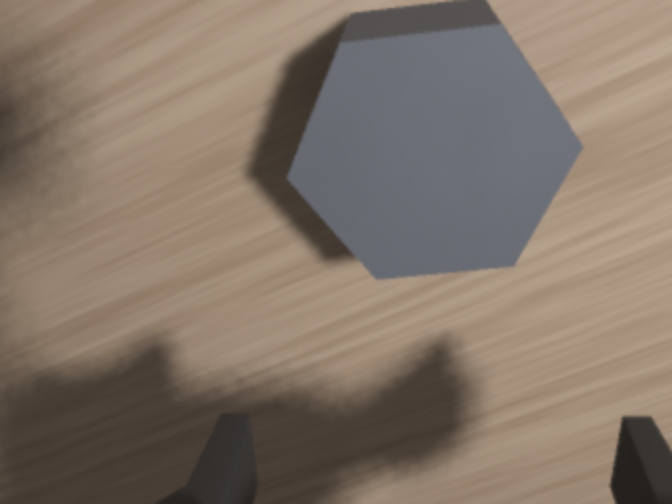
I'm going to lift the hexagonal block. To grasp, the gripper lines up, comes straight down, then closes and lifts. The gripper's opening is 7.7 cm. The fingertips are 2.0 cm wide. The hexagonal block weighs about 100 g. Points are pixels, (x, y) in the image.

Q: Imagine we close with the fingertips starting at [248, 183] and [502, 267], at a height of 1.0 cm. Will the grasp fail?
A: Yes
